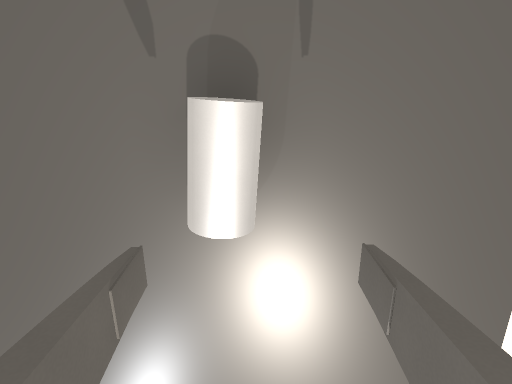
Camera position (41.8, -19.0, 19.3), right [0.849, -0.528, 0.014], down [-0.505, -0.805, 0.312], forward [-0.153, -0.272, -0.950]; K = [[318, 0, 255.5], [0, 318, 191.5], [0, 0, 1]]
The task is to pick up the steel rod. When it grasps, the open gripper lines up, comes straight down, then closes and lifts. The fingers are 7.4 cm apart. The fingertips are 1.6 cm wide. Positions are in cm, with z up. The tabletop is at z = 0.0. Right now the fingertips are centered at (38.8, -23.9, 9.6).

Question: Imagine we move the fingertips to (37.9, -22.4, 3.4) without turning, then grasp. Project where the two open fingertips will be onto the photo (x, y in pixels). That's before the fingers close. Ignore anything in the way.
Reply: (150, 187) and (293, 186)

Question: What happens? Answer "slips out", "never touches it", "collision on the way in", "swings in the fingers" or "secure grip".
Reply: slips out
